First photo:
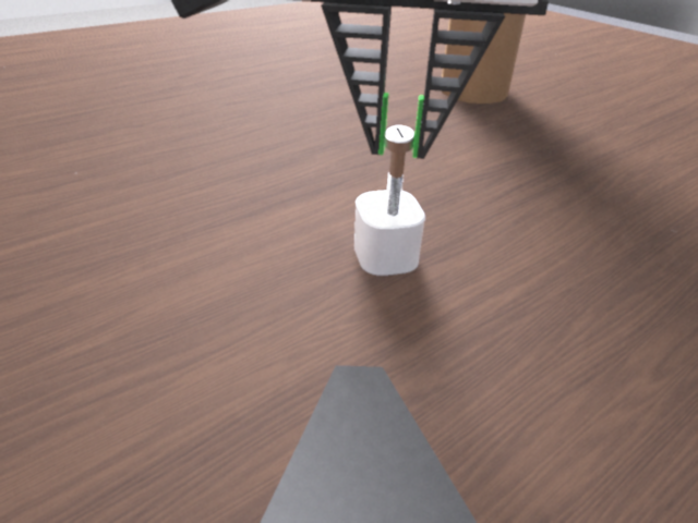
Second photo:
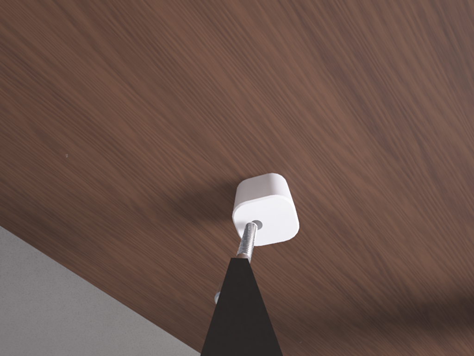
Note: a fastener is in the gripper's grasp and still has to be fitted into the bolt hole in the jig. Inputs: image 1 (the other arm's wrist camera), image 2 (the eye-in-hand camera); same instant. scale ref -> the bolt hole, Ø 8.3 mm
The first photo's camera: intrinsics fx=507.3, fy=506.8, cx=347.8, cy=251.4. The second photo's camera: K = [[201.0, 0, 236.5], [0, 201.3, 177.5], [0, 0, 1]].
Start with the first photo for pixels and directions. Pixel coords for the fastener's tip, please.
(392, 212)
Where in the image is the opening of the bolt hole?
(392, 212)
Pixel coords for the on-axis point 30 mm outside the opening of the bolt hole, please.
(397, 166)
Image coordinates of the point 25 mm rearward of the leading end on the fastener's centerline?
(395, 177)
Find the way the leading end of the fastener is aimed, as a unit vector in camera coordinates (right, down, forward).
[-0.01, 0.70, 0.71]
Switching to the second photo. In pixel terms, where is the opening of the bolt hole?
(256, 225)
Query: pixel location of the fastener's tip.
(251, 226)
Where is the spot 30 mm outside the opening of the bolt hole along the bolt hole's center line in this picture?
(256, 261)
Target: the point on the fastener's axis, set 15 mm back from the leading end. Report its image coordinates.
(247, 242)
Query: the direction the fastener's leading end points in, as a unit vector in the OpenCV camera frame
[0.23, -0.40, 0.89]
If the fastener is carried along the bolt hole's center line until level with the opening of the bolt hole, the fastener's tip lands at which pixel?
(251, 224)
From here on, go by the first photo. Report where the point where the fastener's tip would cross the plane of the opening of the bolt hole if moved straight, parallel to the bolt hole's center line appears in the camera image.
(392, 215)
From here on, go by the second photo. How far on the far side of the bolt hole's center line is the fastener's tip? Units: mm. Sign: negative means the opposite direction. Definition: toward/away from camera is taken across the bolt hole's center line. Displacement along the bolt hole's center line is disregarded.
-0.4
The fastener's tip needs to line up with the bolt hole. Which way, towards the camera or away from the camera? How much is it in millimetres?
0.4 mm away
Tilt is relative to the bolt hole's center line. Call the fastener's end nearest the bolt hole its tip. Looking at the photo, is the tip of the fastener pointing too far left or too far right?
It's pointing too far right.
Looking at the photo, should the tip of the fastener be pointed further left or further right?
It should be pointed further left.
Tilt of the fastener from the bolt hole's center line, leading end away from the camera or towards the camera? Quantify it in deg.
0°
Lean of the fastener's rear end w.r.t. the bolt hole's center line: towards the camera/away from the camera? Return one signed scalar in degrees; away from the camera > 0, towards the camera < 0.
0
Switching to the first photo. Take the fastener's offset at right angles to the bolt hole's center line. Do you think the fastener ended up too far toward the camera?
Yes
